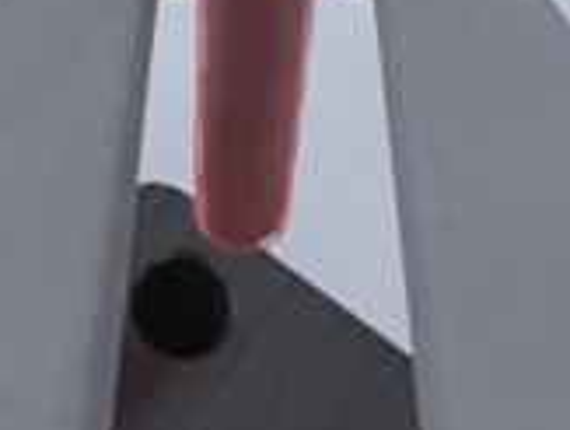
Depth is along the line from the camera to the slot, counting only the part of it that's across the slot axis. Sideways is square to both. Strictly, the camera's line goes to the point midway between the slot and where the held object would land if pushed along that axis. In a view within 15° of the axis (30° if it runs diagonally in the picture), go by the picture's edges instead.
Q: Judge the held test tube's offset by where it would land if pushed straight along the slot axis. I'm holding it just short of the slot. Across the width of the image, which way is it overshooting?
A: To the right.
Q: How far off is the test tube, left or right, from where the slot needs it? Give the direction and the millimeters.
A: 1.6 mm right
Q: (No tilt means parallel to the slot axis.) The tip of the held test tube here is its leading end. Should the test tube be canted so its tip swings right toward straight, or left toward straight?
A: Left
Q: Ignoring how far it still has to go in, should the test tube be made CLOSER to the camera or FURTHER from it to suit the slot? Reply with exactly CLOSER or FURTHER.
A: CLOSER
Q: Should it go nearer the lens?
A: Yes
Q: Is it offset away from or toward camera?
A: Away
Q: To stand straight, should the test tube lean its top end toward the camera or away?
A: away
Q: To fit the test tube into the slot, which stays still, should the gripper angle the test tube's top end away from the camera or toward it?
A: Angle the top end 5 degrees away from the camera.
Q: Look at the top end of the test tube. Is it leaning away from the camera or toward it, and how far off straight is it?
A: Toward the camera, 5 degrees
